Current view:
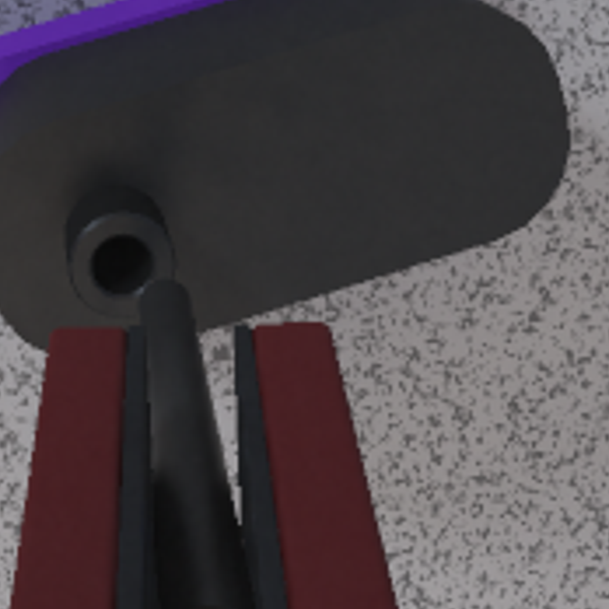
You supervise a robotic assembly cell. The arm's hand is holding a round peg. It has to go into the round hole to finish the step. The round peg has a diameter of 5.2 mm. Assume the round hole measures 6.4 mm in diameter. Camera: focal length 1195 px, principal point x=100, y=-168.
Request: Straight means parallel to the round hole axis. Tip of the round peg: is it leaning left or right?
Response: Right.
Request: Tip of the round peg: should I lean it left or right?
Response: Left.
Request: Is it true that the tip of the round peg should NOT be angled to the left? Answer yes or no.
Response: no
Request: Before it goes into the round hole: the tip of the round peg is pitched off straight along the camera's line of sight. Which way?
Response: Away from the lens
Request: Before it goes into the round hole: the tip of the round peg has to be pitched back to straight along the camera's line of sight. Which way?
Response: Toward the lens
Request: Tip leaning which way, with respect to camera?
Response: Away from the camera.
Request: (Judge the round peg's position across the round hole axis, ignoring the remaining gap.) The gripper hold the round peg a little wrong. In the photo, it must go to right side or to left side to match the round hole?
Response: Left side
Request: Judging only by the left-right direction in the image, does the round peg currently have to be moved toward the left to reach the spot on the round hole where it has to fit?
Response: Yes
